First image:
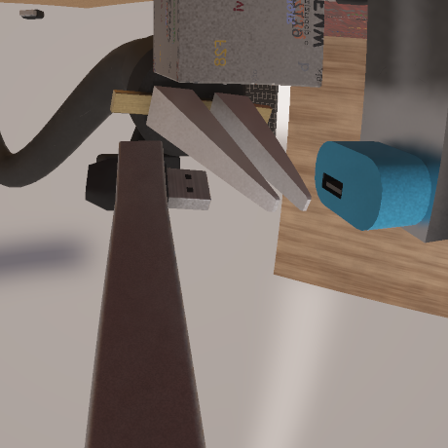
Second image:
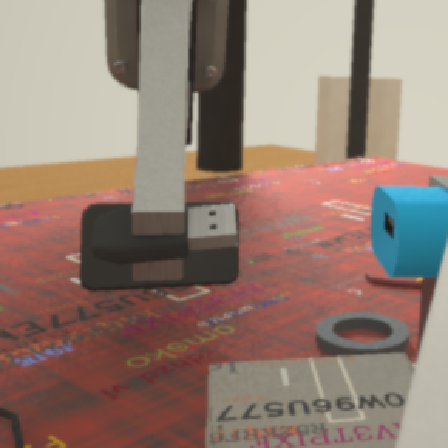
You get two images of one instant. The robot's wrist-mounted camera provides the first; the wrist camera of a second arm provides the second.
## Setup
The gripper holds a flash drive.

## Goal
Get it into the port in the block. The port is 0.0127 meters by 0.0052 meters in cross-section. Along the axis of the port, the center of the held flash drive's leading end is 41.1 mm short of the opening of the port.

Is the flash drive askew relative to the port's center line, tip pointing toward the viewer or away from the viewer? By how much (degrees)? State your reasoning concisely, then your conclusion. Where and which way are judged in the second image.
If it were straight, the flash drive would be seen about 90° from end-on
It's seen about 89° from end-on
Its tail end leans 90 - 89 = 1° toward the viewer, so its tip points away from the viewer
Final answer: away, 1°
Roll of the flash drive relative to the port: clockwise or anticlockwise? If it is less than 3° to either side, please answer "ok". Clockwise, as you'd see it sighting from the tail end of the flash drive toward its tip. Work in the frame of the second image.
clockwise
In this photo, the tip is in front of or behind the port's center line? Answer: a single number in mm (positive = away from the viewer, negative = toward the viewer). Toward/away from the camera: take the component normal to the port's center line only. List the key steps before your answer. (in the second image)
The second image: tip at [235, 224], port at [389, 225]
The first image: tip at [207, 190], port at [331, 185]
Let g be the gap along the axis, d the offset away from the second image's camera, and s the offset downward in the second image
s ≈ 0.1 mm
In the second image it looks 40.0 mm out along the axis: 0.98 g + 0.22 d = 40.0
In the first image it looks 35.2 mm out along the axis: 0.86 g - 0.51 d - 0.04 s = 35.2
Solving: g = 40.8 mm, d = -0.1 mm
Final answer: -0.1
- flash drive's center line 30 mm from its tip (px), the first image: [101, 183]
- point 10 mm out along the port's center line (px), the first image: [304, 186]
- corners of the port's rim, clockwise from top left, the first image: [323, 172], [343, 183], [341, 199], [321, 187]
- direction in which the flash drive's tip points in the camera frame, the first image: [0.99, 0.07, 0.11]
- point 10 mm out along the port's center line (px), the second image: [353, 225]
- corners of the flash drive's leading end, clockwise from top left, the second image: [234, 203], [237, 233], [237, 246], [235, 216]
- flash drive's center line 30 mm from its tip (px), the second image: [112, 236]
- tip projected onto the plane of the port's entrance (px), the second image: [389, 225]
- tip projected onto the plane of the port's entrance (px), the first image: [331, 185]
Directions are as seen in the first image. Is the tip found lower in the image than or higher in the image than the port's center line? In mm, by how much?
higher, 0.1 mm
